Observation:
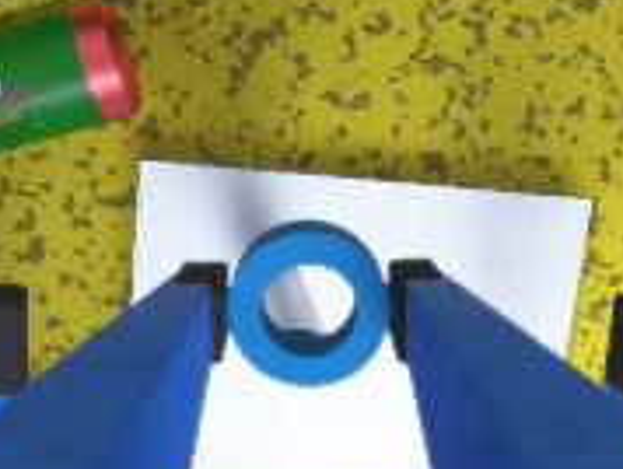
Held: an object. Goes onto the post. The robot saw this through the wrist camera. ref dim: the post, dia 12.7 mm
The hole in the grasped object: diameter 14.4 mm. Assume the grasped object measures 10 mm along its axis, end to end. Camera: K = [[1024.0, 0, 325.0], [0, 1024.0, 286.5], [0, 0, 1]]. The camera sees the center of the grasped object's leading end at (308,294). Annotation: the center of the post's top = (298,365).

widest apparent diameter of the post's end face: 77 px
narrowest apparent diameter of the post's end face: 72 px
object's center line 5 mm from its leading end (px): (308,303)
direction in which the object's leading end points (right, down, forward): [-0.02, -0.27, 0.96]
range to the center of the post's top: 16.9 cm
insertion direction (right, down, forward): [-0.13, -0.26, 0.96]
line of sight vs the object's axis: 16°
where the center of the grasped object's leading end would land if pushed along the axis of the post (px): (305,287)

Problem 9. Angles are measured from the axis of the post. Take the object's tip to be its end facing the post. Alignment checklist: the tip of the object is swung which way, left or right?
right

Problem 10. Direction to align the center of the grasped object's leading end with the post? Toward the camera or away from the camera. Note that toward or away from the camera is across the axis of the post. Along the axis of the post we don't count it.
away

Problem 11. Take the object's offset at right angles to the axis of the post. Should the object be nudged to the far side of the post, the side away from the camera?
Yes
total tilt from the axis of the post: 6°
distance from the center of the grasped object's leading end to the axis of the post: 13.2 mm
